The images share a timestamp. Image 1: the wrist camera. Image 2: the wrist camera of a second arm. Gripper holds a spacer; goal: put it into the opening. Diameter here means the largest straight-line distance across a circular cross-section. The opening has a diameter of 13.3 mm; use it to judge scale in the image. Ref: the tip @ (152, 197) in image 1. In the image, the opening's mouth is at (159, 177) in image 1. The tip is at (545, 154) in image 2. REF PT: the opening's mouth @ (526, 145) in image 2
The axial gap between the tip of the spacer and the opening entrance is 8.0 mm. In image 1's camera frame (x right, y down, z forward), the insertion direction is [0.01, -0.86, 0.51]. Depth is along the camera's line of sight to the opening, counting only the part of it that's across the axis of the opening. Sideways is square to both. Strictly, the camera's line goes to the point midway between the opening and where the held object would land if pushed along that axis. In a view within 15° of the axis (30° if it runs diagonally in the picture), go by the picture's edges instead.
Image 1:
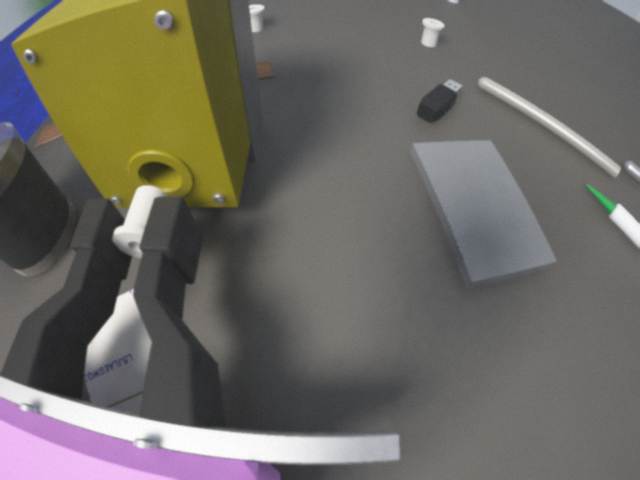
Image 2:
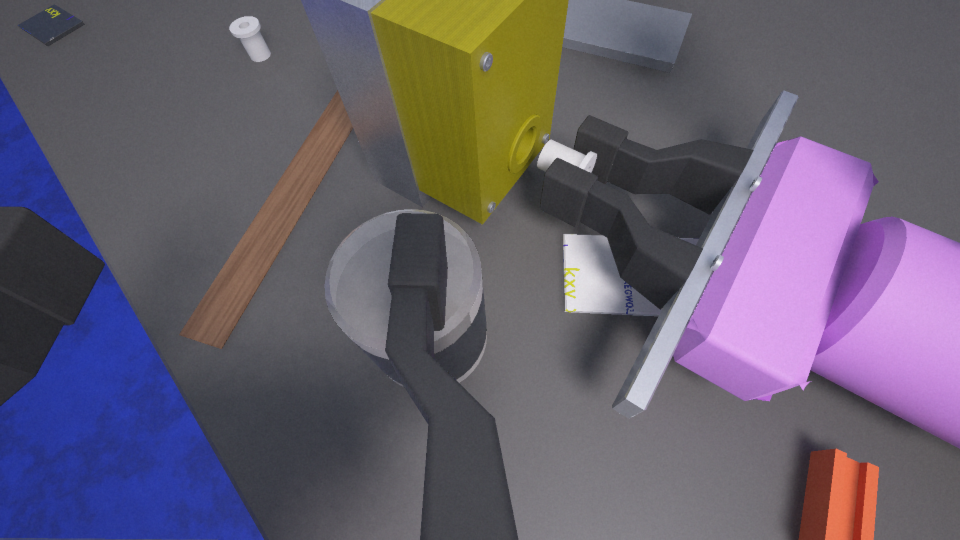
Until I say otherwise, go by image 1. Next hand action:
It's lined up and straight, so slide it straight in.
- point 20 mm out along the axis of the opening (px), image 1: (141, 231)
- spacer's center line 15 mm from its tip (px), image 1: (138, 239)
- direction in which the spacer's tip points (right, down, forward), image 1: [0.01, -0.86, 0.51]
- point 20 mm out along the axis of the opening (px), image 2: (573, 167)
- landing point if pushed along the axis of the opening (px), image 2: (526, 145)
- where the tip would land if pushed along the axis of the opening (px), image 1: (159, 177)
